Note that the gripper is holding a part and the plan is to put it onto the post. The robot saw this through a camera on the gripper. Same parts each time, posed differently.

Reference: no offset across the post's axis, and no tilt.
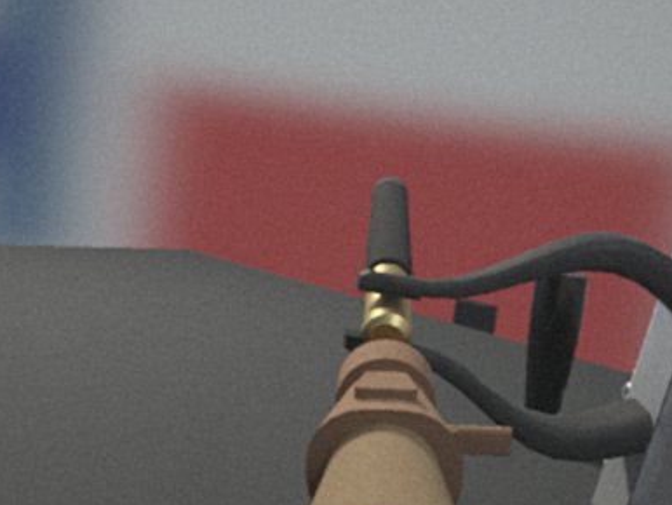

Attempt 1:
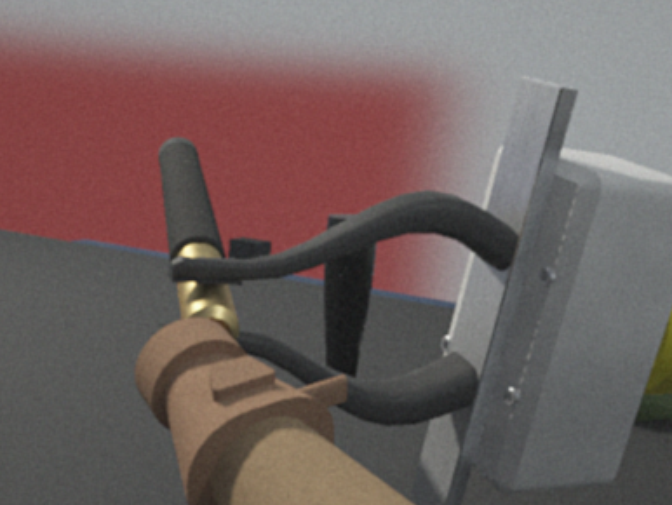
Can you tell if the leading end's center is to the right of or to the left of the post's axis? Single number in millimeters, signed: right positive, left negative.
-6.3

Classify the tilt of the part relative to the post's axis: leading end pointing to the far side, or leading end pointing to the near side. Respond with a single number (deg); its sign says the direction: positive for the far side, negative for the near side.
-7

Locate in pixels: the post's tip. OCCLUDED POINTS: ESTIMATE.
[212, 334]

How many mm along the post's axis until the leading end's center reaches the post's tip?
14.0 mm
